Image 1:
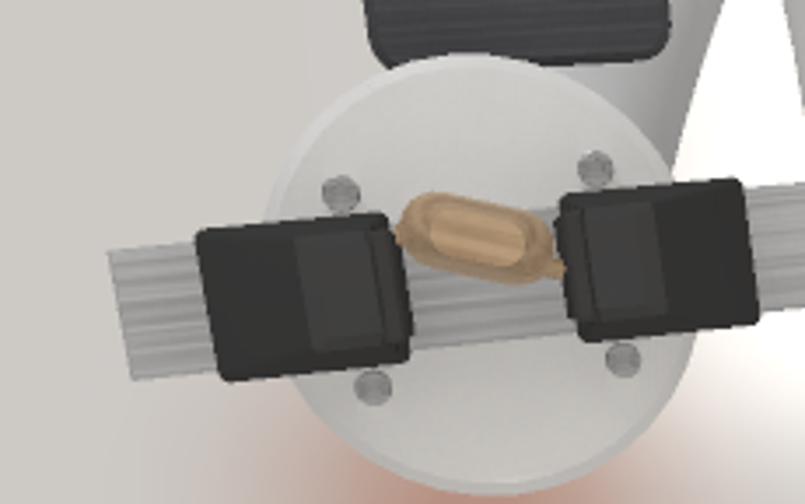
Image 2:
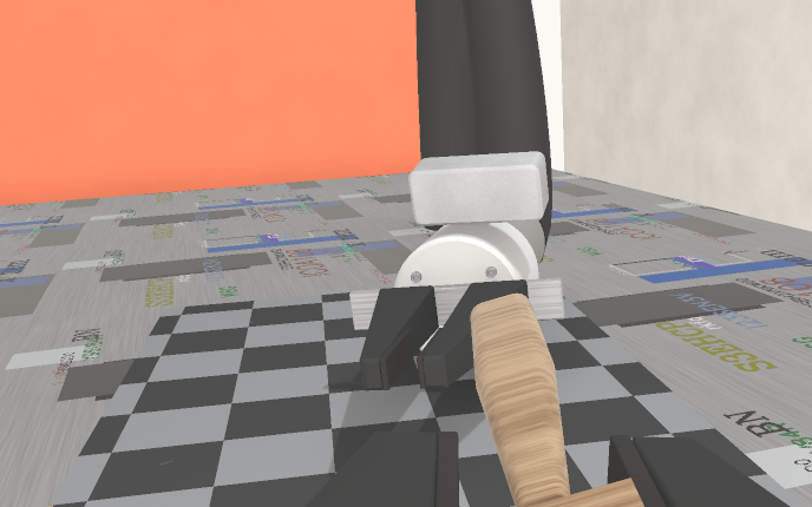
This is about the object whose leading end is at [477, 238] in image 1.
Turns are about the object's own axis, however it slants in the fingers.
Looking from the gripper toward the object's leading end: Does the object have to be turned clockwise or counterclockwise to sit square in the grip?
Clockwise

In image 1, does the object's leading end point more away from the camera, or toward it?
Toward
